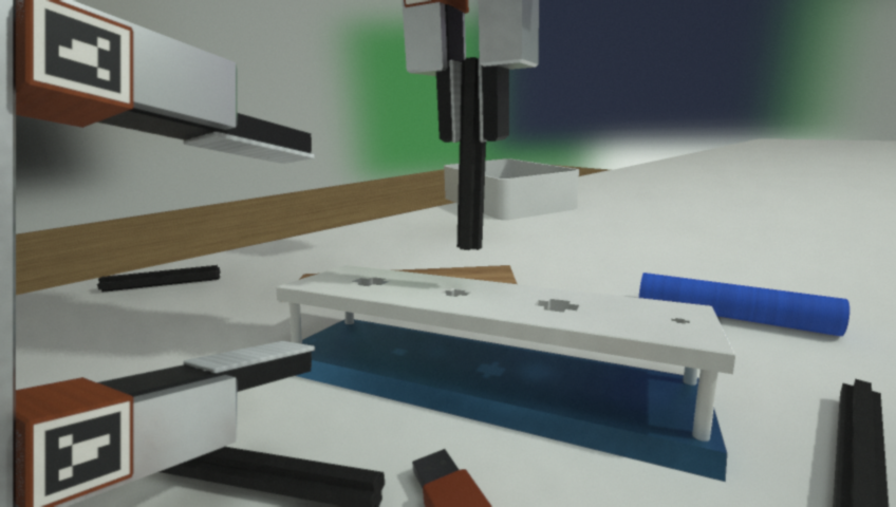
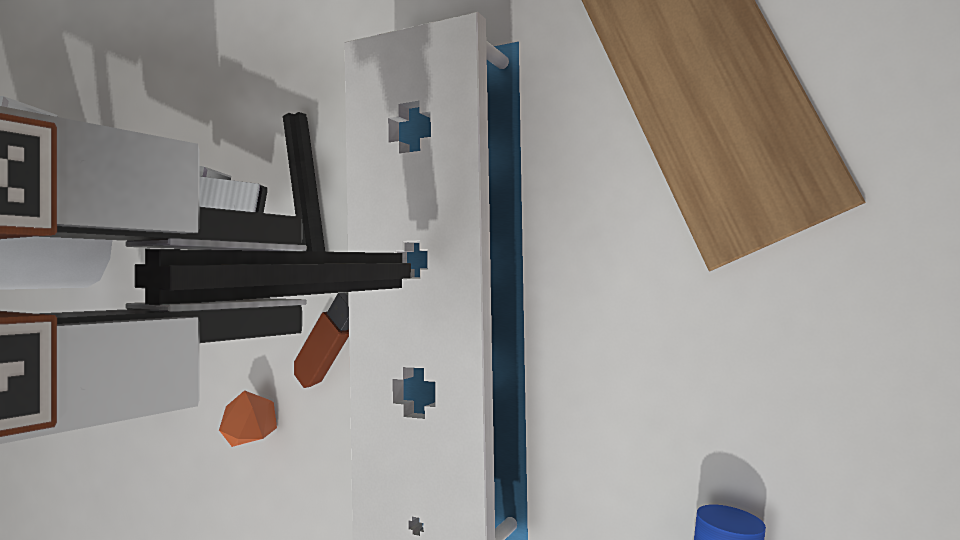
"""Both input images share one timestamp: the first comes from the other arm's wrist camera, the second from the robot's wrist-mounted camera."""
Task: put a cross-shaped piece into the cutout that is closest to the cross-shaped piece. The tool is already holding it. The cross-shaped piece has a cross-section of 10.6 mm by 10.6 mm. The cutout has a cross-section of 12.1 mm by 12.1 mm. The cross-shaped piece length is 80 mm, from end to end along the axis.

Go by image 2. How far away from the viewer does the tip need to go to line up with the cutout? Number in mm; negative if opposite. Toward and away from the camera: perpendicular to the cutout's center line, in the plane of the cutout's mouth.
7.1

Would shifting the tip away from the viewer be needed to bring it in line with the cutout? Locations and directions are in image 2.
yes

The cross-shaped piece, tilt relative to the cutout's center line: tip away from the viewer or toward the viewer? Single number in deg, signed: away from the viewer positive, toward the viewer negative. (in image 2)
-1

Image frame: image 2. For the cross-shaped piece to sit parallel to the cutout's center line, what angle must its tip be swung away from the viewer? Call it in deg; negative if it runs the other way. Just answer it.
1

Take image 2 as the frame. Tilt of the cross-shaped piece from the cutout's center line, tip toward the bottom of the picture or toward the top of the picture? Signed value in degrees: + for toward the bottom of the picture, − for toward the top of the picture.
-1

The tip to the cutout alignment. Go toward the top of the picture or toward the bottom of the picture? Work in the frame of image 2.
up

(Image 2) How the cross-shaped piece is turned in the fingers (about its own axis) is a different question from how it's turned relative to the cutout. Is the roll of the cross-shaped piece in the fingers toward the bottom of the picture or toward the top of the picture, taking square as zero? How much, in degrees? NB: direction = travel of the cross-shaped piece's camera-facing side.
down, 2°
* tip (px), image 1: (469, 248)
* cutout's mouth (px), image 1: (455, 292)
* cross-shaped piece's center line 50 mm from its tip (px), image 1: (473, 133)
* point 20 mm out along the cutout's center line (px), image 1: (455, 248)
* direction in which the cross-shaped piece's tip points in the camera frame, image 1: [-0.02, 0.98, 0.21]
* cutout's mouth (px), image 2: (411, 259)
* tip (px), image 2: (396, 270)
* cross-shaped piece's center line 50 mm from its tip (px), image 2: (271, 273)
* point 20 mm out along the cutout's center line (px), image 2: (376, 258)
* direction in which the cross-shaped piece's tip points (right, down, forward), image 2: [0.45, -0.02, 0.89]
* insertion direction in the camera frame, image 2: [0.43, 0.00, 0.90]
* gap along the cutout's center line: 19.3 mm
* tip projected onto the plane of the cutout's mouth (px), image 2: (429, 270)
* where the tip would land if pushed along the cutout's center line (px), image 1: (468, 289)
